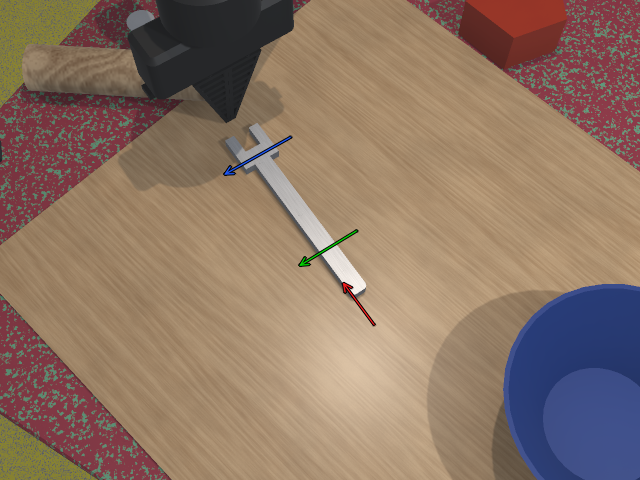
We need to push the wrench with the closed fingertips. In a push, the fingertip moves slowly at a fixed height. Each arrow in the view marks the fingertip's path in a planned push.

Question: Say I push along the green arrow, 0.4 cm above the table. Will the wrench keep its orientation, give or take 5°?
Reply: No
